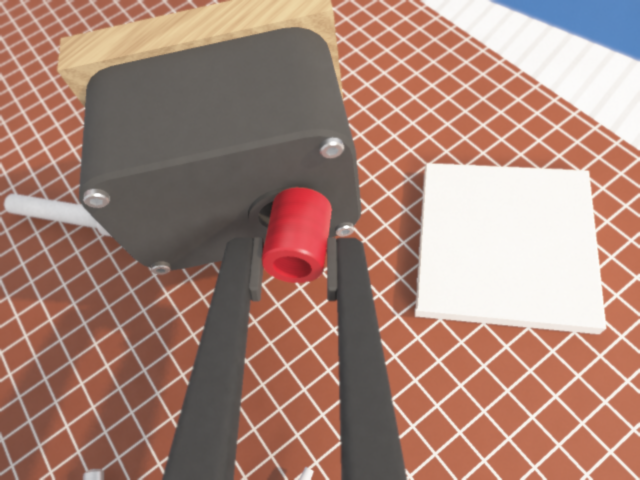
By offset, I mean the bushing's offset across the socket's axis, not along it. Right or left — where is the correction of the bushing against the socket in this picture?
Left
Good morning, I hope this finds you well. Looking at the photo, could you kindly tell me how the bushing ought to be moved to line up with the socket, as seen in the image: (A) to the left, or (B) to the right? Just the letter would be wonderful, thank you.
A
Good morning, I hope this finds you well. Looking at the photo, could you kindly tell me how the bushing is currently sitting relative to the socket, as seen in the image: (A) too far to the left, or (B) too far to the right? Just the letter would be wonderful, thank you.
B
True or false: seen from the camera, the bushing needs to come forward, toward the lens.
False
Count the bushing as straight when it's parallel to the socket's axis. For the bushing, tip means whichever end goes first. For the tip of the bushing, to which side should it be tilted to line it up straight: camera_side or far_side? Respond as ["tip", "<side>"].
["tip", "camera_side"]
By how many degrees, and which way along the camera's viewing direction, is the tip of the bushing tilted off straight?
8° away from the camera
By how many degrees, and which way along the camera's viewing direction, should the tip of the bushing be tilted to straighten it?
8° toward the camera
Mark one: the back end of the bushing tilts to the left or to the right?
left
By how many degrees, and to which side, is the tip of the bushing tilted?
15° to the right
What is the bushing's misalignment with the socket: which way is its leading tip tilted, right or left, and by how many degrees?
Right, 15 degrees
